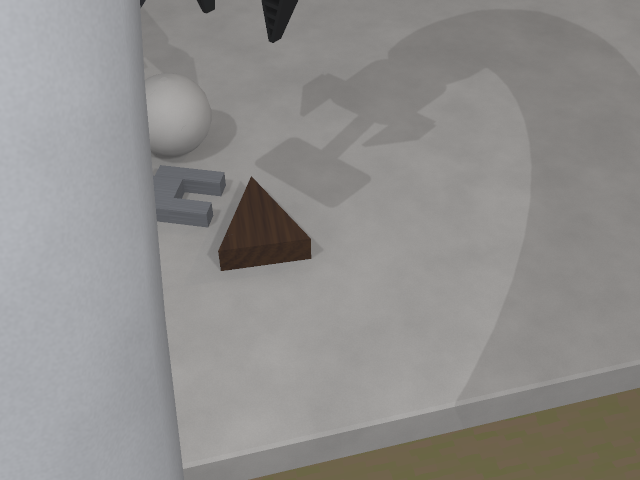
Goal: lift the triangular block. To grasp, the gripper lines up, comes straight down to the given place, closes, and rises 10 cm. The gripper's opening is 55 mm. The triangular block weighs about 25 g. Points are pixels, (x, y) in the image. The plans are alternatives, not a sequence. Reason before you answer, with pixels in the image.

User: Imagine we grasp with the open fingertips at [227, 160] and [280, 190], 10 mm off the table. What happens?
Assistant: Way in: clear.
Between the pads: nothing. They close 6 mm to the side of it.
Answer: The fingers miss it, and close on air.

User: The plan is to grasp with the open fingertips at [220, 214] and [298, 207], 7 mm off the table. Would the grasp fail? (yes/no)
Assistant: Way in: clear.
The fingers overlap it by 11 mm from their tips.
Width at the pads: 25 mm
Once gripped, the pads press on it about 25° from head-on.
Weight: about 25 g
Center of mass: [260, 230], 22 mm horizontally from the middle of where it's gripped
The pads can hold that.
Answer: no

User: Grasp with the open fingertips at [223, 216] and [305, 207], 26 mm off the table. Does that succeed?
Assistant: Way in: clear.
Between the pads: nothing. They close 7 mm short of it.
Answer: No.
